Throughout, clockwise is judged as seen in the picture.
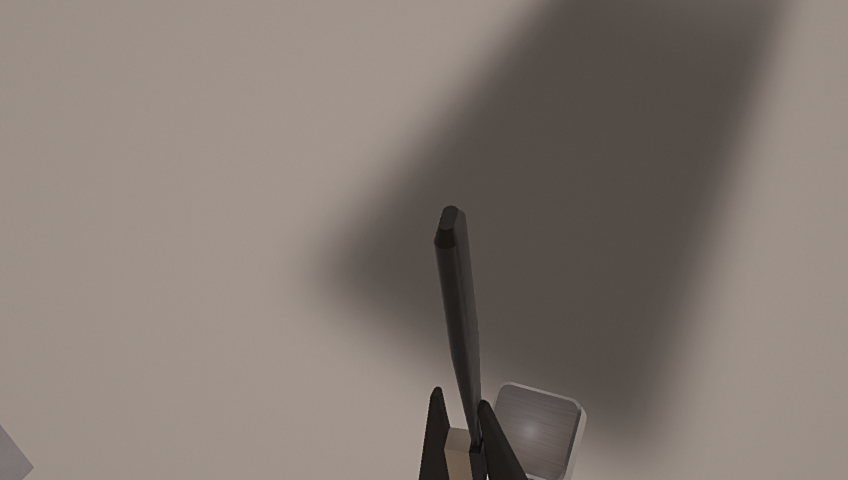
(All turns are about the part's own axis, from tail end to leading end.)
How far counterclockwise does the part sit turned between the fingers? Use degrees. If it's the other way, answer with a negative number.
10
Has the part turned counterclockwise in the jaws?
yes
